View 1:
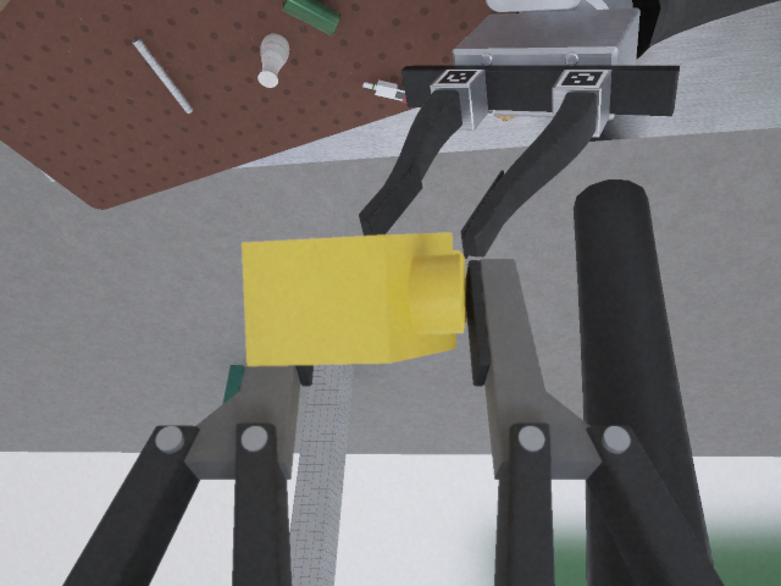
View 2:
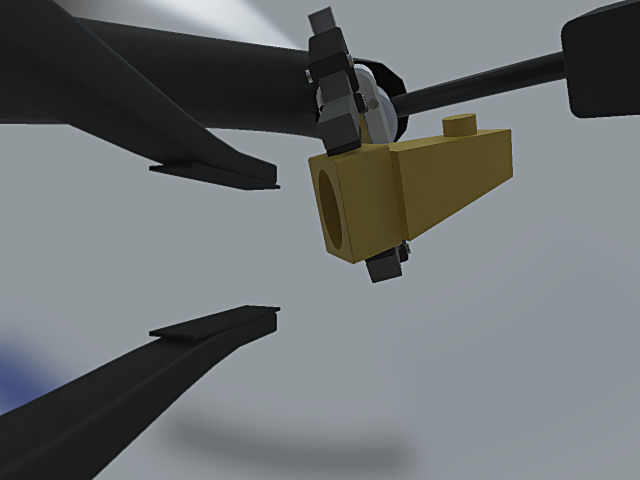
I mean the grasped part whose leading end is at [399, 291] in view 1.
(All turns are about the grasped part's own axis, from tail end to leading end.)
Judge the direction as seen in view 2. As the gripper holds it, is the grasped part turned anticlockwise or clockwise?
clockwise
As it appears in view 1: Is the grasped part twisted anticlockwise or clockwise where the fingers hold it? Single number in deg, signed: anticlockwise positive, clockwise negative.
2
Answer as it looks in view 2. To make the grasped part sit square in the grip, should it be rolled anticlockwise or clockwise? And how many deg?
anticlockwise, 2°
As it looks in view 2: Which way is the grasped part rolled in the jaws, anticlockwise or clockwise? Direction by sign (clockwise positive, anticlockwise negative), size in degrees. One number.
2
